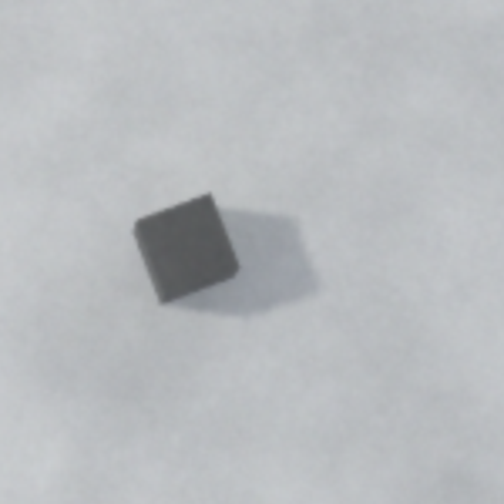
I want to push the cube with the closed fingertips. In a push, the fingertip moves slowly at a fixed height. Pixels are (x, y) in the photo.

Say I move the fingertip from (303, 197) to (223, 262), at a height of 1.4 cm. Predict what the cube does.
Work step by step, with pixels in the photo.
In the photo, it goes mostly left.
The center of mass is at (185, 249).
The push's line passes below the center of mass.
Pushing left, below the center of mass, turns it clockwise.
Answer: It slides, and turns clockwise by about 35° (seen from above).
